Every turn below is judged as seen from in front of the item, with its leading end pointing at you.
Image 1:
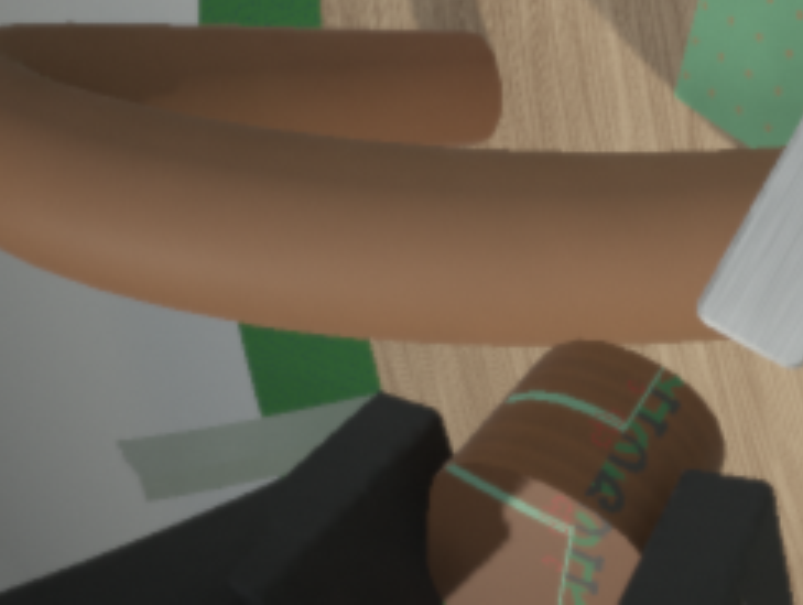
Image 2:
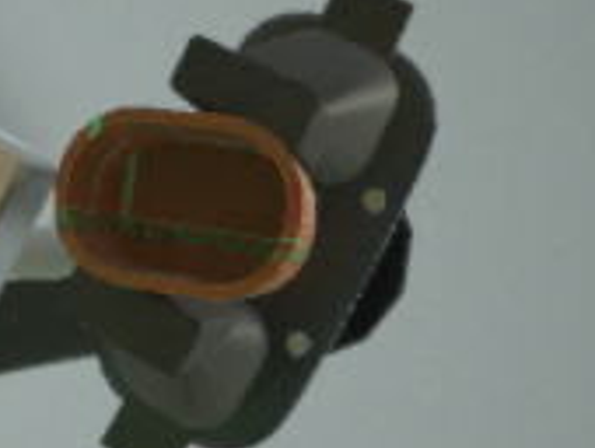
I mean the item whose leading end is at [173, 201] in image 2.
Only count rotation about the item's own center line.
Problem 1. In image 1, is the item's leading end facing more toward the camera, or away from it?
Away
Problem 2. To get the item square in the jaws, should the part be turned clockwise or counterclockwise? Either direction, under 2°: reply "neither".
Clockwise
